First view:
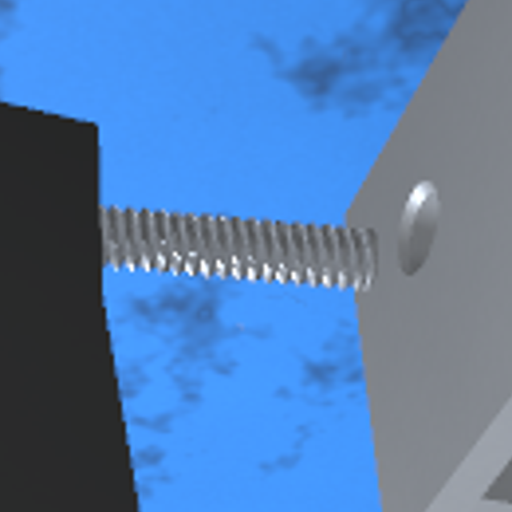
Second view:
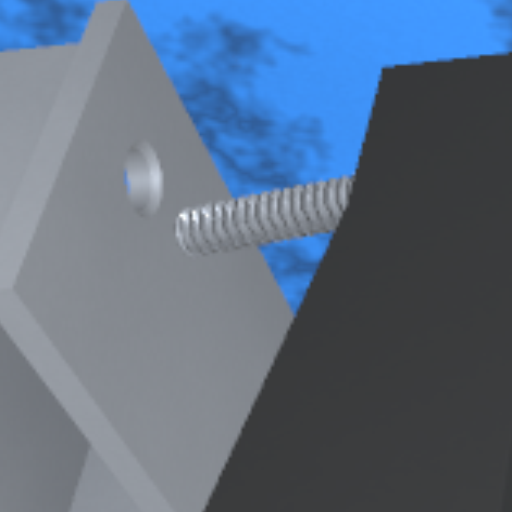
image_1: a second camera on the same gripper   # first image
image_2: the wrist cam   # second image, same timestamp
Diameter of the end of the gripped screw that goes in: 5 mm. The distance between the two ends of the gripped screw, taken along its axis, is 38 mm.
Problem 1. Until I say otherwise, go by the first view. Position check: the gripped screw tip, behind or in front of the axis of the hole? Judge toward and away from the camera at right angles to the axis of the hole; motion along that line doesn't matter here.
in front
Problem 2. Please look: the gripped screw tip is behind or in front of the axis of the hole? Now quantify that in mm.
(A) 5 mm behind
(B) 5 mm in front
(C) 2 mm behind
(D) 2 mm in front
B
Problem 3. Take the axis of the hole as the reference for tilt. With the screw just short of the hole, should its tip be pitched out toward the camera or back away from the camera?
Back away from the camera
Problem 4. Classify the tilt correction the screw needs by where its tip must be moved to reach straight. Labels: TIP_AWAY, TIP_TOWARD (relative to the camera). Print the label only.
TIP_AWAY
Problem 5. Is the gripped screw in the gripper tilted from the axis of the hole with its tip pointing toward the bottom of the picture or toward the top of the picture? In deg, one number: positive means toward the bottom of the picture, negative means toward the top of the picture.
-7
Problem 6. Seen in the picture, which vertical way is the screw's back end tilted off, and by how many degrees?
Down, 7°
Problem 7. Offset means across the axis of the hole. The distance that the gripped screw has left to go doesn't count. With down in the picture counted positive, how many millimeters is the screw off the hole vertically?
3 mm
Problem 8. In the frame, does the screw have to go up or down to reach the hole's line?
It has to go up in the frame.
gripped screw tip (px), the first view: [370, 260]
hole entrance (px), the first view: [417, 228]
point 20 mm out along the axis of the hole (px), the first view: [177, 176]
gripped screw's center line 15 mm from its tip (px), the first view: [174, 242]
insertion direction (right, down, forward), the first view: [0.96, 0.20, 0.22]
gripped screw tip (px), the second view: [188, 233]
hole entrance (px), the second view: [144, 179]
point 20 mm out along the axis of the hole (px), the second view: [344, 160]
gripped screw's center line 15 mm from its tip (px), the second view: [333, 204]
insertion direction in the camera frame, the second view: [-0.99, 0.09, 0.14]
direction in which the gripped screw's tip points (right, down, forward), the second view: [-0.95, 0.19, 0.25]
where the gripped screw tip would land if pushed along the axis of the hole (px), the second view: [134, 237]
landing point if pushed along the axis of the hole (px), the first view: [435, 273]
